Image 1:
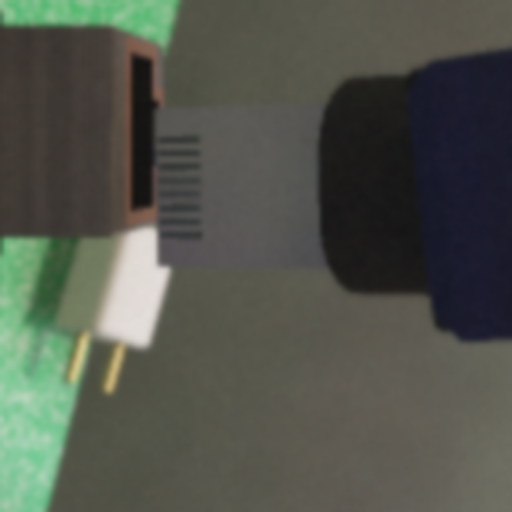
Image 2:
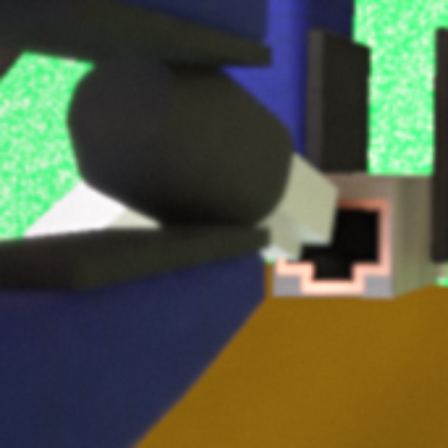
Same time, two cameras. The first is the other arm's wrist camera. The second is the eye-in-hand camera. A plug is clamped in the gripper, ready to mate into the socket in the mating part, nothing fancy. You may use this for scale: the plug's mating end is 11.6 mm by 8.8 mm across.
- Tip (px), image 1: (178, 186)
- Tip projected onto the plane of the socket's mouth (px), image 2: (301, 213)
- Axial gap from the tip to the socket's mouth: 3.5 mm
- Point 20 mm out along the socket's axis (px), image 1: (397, 132)
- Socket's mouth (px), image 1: (141, 132)
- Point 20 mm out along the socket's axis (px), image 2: (244, 251)
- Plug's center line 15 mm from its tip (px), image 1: (358, 184)
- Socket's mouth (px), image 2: (333, 236)
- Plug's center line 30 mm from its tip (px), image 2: (139, 115)

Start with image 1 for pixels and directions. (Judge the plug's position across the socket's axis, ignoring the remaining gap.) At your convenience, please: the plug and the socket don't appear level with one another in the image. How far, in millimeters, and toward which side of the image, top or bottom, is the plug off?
Toward the bottom, 4.1 mm

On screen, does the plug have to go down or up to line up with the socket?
Up

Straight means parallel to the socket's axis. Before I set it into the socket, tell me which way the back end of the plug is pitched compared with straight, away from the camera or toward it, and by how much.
Toward the camera by 21°

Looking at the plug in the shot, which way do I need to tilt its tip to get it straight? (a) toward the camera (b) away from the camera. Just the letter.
a
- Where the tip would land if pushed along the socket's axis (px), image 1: (132, 186)
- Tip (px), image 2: (286, 215)

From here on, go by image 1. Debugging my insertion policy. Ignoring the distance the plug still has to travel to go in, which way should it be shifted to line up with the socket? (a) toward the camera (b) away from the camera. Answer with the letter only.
b

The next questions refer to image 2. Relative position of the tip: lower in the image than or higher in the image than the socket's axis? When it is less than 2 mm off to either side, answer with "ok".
Higher

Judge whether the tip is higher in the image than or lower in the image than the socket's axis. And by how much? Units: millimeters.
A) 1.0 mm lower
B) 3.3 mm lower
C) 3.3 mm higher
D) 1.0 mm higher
C

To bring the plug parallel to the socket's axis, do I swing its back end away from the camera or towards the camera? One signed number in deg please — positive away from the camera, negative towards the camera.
4
